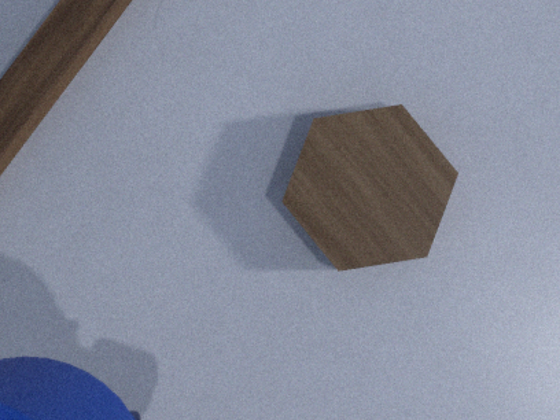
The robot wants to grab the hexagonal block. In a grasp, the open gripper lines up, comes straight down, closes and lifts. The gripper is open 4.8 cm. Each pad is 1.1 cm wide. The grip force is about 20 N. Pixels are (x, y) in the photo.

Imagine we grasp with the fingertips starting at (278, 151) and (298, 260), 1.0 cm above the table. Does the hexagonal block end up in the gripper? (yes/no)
no
